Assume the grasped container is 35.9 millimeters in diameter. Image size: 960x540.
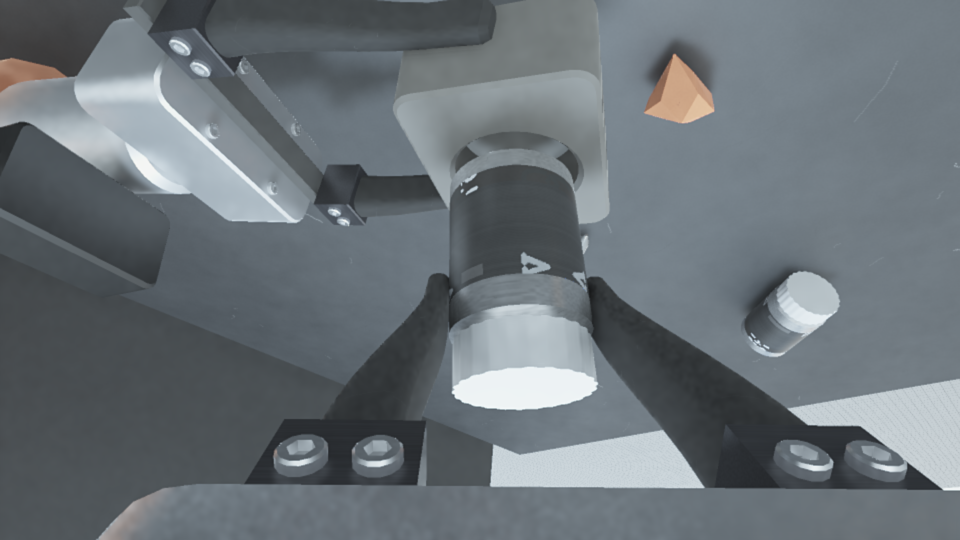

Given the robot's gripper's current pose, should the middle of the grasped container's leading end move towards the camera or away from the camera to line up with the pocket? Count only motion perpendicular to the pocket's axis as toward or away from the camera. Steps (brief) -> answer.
Leading end at (510, 186), pocket at (516, 176)
Gap along the axis ≈ 6.6 mm
Pushed straight in, it lands at (511, 167)
Its miss has a component of 8.5 px towards the camera
Scale that way ≈ 1.99 px/mm
Offset = 8.5 / 1.99 = 4.3 mm
=> Away
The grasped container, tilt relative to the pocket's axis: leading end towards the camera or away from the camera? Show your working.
If it were straight, the grasped container would be seen about 55° from end-on
It's seen about 52° from end-on
Its tail end leans 55 - 52 = 3° towards the camera, so its leading end points away from the camera
=> Away
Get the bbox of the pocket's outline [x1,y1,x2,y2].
[454, 135, 578, 209]
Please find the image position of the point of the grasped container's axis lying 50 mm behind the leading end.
(521, 346)
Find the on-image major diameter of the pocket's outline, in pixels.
124 px
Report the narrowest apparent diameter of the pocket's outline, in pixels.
74 px
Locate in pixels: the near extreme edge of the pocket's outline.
(518, 135)
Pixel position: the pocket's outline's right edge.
(578, 178)
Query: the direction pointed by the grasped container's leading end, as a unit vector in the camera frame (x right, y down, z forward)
[-0.02, -0.87, 0.49]
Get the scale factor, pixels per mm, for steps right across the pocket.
3.3
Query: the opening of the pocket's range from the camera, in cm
16.3 cm
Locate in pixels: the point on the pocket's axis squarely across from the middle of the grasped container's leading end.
(515, 194)
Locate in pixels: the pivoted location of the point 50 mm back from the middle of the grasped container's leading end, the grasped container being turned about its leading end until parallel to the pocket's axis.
(502, 350)
